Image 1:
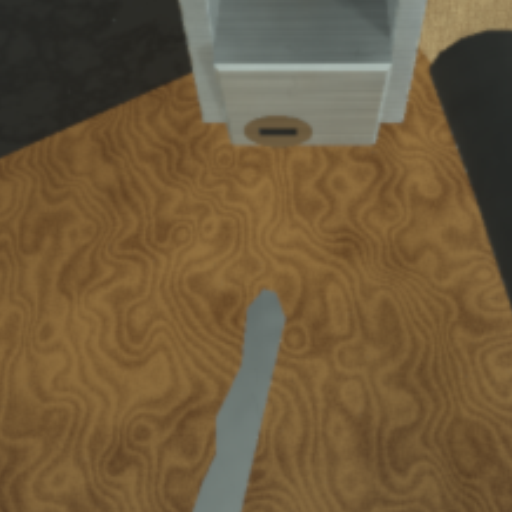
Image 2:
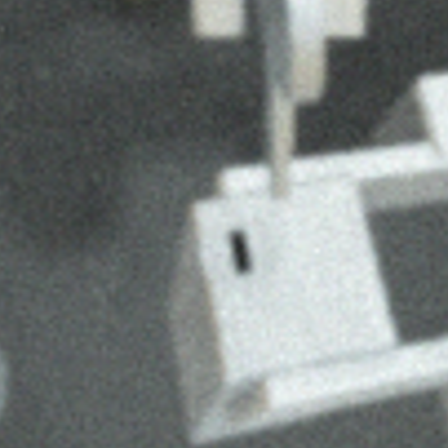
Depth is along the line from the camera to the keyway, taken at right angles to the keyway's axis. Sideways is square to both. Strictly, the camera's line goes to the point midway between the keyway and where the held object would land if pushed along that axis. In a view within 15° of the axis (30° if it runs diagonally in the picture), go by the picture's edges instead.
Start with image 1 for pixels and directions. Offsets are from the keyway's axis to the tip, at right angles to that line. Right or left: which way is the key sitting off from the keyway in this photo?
left

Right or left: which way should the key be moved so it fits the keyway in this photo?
right

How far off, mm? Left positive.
0.6 mm

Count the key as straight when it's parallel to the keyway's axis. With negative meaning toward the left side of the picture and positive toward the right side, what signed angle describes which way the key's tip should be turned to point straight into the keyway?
-13°

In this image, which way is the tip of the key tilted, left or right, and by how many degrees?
Right, 13 degrees

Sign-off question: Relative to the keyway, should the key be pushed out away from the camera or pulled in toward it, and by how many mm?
Out away from the camera, 2.6 mm

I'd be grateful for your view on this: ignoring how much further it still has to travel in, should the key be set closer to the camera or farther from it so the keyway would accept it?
farther

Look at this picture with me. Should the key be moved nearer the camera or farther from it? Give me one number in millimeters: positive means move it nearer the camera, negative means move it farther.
-2.6 mm

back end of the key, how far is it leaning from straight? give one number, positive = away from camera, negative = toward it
+4°

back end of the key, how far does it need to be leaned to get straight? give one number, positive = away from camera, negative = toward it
-4°

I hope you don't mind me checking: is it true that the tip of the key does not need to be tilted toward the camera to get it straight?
Yes
